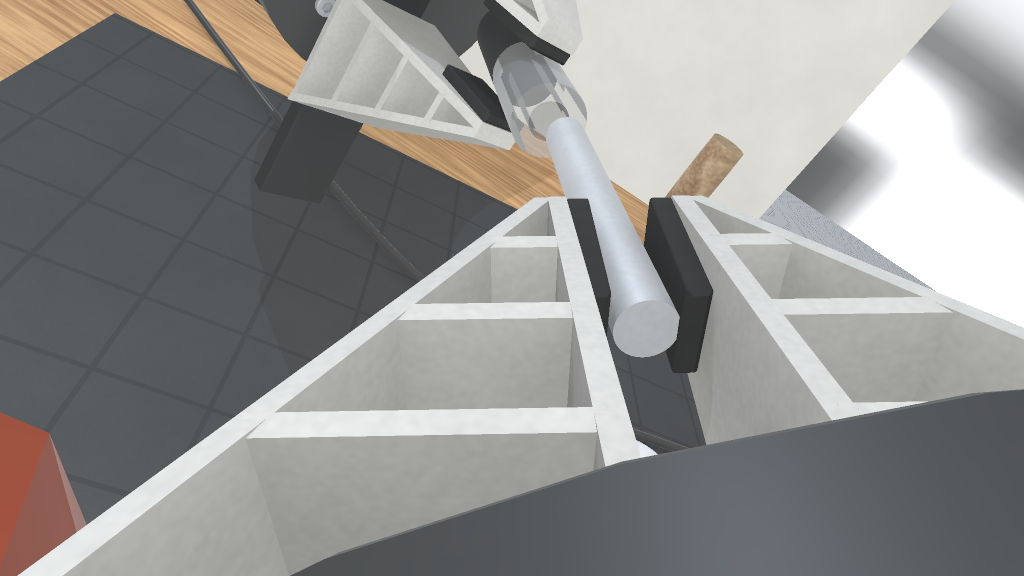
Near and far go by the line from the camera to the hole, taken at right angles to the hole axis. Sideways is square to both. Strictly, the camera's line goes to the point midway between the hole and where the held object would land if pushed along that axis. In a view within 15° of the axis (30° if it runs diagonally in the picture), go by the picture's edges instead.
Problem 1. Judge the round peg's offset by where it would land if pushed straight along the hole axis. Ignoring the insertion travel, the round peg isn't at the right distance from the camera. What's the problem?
It's too far from the camera.
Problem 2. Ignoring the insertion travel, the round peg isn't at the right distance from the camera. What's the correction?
Bring it closer to the camera.
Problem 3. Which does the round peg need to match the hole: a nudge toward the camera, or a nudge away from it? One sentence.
It needs a nudge toward the camera.
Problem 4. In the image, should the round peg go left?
Yes
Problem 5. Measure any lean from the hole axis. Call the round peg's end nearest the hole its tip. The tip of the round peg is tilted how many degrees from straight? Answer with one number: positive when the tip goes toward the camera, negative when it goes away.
-5.8°
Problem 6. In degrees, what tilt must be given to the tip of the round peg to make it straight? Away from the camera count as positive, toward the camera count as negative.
-5.8°
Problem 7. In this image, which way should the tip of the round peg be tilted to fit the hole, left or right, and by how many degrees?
Left, 1.8 degrees
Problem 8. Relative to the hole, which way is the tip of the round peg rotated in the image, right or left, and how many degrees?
Right, 1.8 degrees
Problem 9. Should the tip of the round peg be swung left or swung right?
It should be swung left.
